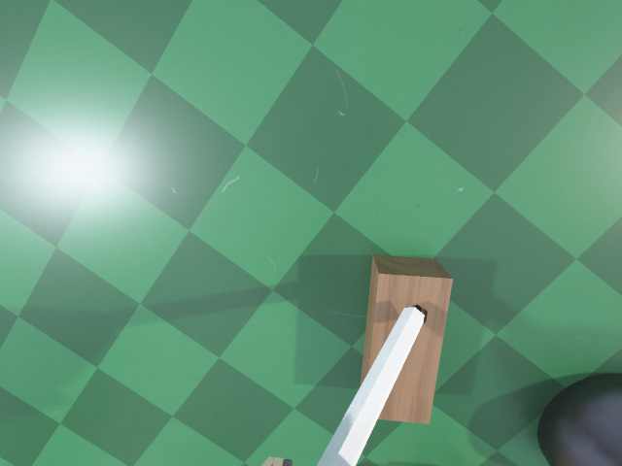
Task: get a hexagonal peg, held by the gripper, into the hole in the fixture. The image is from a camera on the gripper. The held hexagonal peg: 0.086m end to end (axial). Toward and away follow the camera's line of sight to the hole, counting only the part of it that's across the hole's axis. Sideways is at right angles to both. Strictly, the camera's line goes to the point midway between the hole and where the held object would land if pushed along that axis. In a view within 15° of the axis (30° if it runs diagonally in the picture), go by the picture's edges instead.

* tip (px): (413, 315)
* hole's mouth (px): (415, 316)
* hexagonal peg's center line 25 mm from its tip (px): (390, 360)
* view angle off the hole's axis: 31°
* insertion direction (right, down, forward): [0.07, -0.26, 0.96]
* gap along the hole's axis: 4.7 mm
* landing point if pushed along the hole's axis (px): (411, 310)

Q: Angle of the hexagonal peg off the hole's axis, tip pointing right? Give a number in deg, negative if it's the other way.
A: +34

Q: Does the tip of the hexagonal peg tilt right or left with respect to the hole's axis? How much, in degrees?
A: right, 34°

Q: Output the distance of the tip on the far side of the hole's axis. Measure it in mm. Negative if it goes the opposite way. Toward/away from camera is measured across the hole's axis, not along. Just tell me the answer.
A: -3.4

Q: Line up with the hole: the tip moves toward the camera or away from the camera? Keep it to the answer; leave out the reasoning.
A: away

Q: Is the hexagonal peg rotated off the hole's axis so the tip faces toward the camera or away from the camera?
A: toward

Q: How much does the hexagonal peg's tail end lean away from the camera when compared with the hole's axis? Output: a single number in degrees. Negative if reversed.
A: +4

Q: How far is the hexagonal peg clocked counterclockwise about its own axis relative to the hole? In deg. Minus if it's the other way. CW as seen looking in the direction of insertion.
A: 0
